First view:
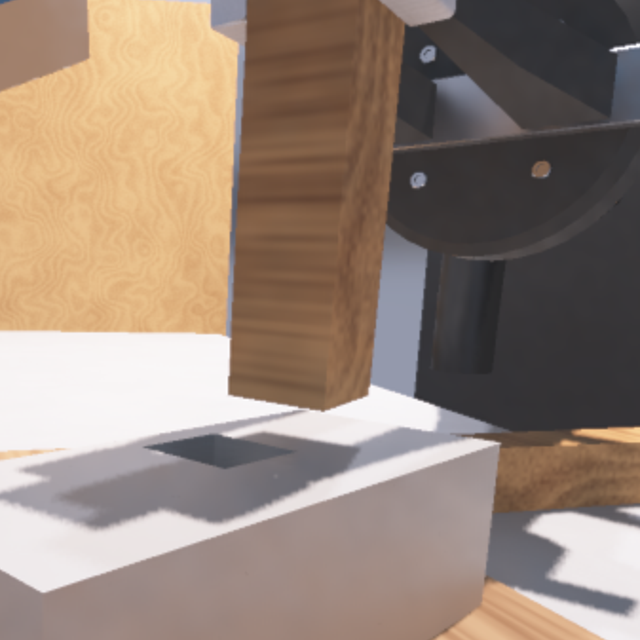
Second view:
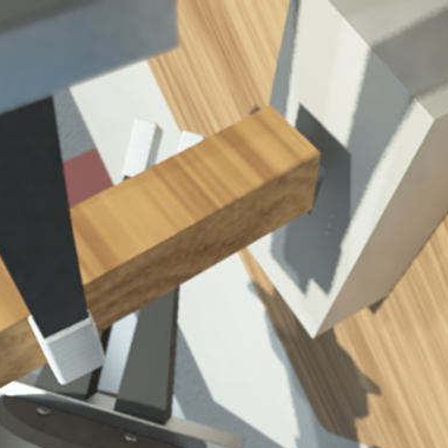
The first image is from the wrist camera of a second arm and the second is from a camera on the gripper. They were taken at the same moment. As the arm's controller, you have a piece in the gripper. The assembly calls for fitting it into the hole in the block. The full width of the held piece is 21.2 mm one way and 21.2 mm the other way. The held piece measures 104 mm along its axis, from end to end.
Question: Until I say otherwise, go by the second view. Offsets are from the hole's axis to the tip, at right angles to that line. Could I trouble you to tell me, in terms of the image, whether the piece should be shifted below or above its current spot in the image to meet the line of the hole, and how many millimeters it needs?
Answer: Below, 3 mm

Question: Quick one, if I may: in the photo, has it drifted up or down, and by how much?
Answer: Up, 3 mm

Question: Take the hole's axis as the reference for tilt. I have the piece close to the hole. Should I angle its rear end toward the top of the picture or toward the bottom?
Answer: Top

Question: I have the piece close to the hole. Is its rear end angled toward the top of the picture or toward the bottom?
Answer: Bottom

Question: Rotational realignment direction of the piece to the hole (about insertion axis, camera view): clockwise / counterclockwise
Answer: clockwise

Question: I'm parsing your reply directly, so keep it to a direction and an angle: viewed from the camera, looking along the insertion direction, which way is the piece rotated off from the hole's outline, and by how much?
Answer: counterclockwise 8°

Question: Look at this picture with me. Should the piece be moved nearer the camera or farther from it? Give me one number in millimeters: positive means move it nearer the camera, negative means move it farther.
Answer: -18 mm
